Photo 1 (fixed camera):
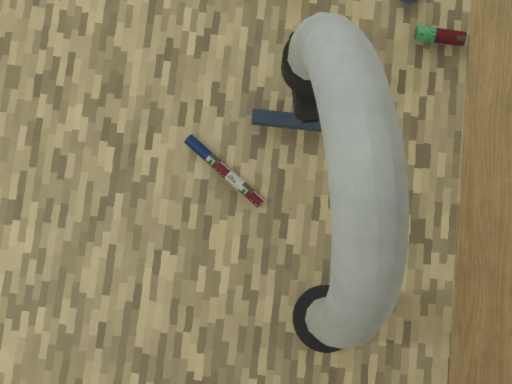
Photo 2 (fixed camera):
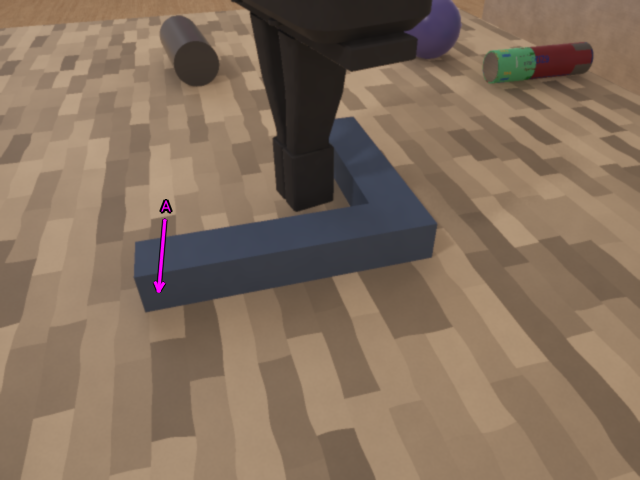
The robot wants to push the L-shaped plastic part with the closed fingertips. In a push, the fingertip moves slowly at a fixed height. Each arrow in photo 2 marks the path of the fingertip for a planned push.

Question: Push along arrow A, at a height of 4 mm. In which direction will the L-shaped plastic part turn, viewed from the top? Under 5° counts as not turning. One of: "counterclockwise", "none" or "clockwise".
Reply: counterclockwise

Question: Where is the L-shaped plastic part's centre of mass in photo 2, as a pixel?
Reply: (323, 211)
